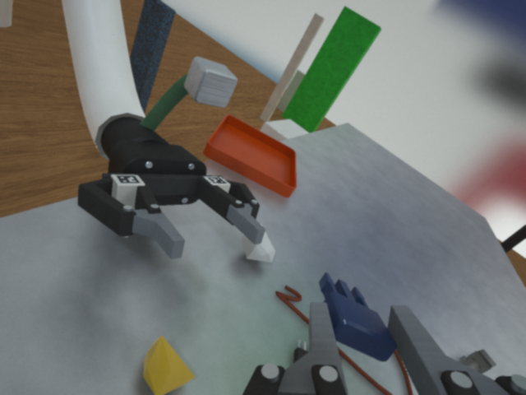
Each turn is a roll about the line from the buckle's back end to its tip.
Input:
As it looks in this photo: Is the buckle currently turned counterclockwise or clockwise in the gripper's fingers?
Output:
Clockwise
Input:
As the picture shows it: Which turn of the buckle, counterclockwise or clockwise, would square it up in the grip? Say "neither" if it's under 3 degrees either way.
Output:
Counterclockwise
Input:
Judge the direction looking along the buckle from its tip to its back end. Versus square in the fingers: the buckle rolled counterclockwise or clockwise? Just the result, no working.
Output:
Counterclockwise
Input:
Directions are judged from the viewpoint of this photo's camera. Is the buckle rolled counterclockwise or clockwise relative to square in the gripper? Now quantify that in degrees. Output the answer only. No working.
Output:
Clockwise, 28.4 degrees
